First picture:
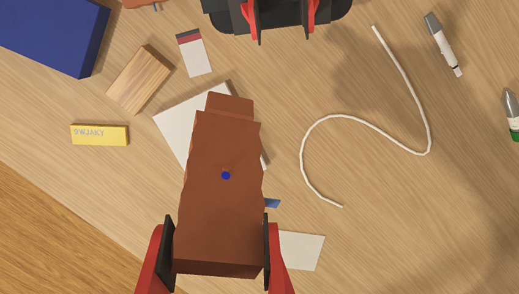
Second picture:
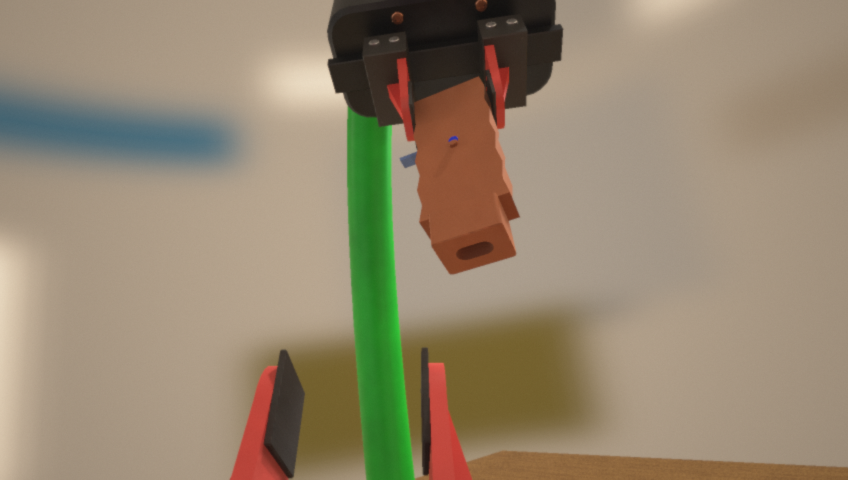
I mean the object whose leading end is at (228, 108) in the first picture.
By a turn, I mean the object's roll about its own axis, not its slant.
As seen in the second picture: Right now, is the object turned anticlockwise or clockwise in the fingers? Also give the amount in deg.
16° anticlockwise
